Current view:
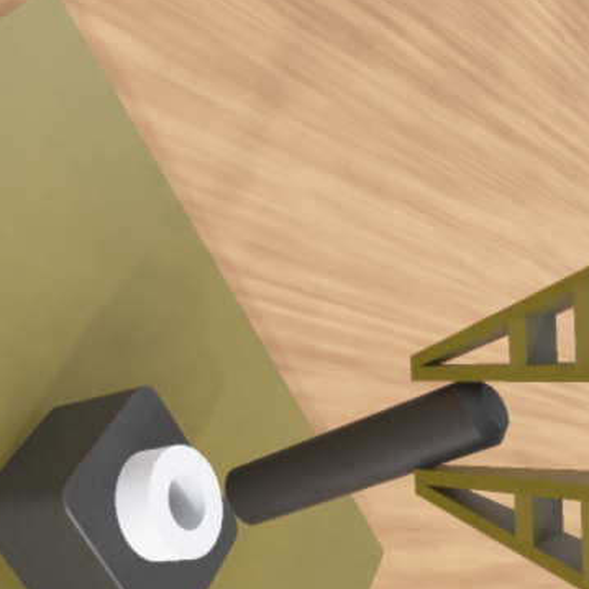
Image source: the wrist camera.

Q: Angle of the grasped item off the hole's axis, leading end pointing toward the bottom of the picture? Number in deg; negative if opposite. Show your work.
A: Leading end at (237, 499)
30 mm back along its center line: (428, 430)
If it were straight, that would be at (442, 475)
The difference has a component of 46.3 px toward the top of the picture
At about 8.39 px/mm, that's 46.3 / 8.39 = 5.5 mm
Its back end leans asin(5.5 / 30) = 11° that way, so its leading end points toward the bottom of the picture
Answer: 11
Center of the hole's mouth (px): (187, 501)
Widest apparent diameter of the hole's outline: 59 px
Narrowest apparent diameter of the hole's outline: 37 px
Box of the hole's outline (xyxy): [168, 472, 205, 530]
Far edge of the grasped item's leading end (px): (249, 497)
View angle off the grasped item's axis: 54°
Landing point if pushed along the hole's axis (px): (186, 504)
